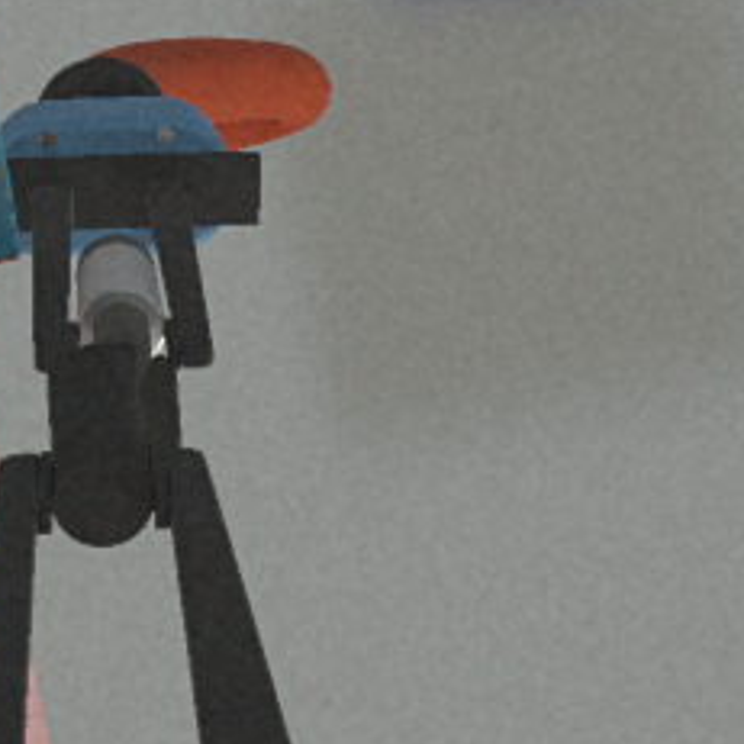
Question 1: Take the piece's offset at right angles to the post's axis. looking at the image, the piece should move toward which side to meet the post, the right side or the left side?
the right side

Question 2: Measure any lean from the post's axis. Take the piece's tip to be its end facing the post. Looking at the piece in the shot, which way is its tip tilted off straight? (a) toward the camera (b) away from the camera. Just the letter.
b
